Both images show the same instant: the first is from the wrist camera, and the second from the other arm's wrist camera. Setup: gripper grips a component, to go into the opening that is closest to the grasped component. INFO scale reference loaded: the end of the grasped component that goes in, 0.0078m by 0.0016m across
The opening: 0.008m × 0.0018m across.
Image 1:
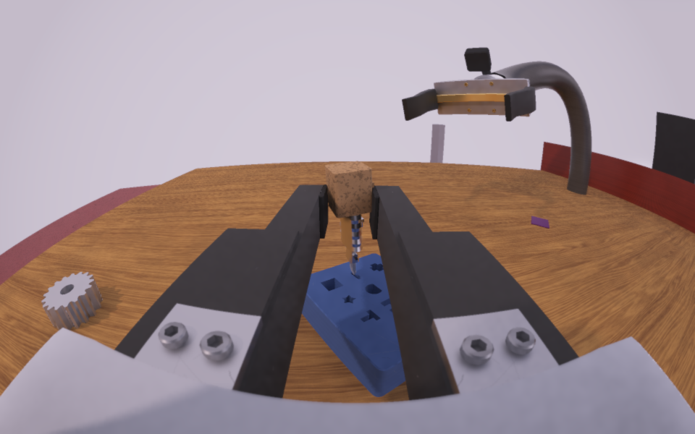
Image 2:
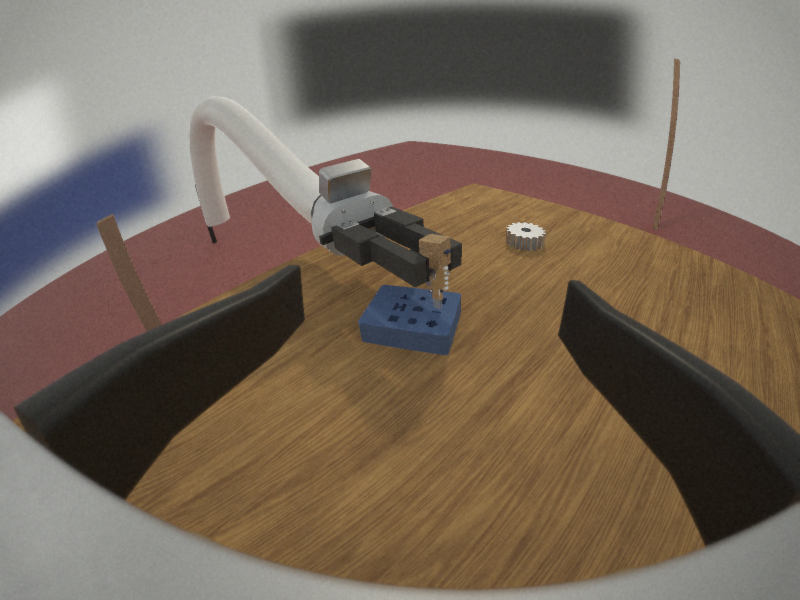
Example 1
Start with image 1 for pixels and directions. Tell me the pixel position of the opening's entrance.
[355, 275]

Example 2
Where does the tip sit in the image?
[353, 271]

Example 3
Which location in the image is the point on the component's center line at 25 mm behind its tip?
[351, 234]

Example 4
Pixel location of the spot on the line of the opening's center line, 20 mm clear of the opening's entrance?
[356, 245]

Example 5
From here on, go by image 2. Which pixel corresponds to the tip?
[437, 307]

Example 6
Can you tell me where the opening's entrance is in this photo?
[436, 311]

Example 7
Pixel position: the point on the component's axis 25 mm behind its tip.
[436, 281]

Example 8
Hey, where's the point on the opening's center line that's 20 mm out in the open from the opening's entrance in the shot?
[436, 292]

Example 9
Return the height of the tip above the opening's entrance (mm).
3

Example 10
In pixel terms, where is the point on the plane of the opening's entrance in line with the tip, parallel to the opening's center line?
[437, 310]

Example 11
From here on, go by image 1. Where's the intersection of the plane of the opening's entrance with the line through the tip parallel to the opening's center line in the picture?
[352, 275]

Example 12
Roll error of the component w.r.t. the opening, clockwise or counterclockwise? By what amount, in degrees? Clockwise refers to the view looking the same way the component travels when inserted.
Can't tell exactly from this view: somewhere between 41° clockwise and 8° clockwise. A closer look or another angle would help.

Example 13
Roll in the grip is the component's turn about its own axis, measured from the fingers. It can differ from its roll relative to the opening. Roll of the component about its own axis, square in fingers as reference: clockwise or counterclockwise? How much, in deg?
Unclear from this view: somewhere between 2° clockwise and 31° counterclockwise. I'd look again from closer, or from another side.

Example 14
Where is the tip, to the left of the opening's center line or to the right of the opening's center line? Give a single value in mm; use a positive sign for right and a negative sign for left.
-2

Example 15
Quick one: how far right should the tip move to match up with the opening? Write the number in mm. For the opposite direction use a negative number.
2

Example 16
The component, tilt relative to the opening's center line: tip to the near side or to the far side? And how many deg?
5° to the far side

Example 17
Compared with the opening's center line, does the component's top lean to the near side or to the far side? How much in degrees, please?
5° to the near side

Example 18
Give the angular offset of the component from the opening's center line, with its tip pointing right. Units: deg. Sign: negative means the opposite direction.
3

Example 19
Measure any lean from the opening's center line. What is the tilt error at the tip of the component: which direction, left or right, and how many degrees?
Right, 3°

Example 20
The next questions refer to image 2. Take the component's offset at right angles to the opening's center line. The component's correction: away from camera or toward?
Toward the camera.

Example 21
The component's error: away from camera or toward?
Away from the camera.
